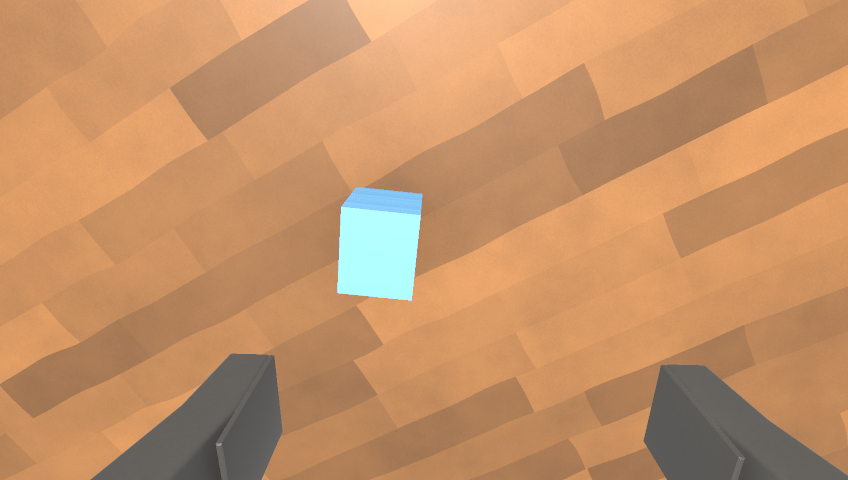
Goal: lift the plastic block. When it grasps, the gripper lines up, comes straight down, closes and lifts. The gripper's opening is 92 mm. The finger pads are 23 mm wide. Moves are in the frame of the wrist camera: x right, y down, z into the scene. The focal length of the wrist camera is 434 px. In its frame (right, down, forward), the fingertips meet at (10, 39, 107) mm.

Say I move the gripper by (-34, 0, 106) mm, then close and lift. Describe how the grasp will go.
The fingers miss it, and close on air.
